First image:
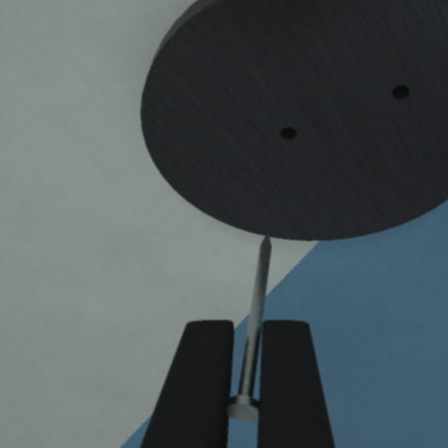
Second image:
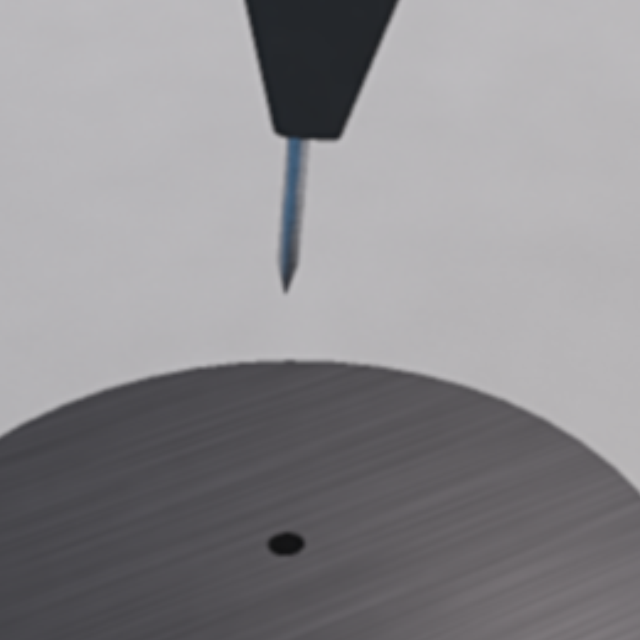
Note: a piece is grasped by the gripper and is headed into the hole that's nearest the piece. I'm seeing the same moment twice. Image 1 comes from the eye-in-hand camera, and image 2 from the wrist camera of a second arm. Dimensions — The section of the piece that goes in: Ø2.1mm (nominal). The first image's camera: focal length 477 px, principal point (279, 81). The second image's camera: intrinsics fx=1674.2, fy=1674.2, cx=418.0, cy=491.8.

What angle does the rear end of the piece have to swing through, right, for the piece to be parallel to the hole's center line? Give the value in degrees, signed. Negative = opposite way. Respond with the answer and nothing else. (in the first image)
5.1
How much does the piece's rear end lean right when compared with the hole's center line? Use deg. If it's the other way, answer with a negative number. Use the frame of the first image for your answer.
-5.1
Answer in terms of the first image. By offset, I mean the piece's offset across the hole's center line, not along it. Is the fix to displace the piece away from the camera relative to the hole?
Yes
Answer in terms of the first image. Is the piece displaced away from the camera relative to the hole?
No
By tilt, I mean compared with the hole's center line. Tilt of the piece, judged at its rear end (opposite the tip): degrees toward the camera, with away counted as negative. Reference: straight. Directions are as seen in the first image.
6.7°
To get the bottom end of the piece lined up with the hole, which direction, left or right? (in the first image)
Right
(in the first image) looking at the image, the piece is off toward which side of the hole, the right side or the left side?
the left side
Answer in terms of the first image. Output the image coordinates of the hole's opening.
(288, 133)
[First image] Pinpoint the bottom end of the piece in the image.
(267, 232)
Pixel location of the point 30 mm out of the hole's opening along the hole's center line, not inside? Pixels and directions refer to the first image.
(291, 250)
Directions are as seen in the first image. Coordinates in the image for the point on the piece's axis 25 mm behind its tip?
(248, 375)
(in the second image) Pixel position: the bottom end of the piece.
(285, 293)
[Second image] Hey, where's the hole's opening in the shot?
(286, 544)
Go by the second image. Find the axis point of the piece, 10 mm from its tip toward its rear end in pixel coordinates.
(293, 193)
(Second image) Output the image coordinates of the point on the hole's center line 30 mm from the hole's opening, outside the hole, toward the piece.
(272, 290)
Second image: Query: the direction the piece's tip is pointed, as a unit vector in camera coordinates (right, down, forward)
[-0.12, 0.83, 0.54]
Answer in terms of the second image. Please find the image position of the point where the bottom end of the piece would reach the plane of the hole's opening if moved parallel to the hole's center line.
(296, 517)
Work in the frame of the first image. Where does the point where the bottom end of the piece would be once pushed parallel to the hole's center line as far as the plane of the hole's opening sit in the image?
(269, 130)
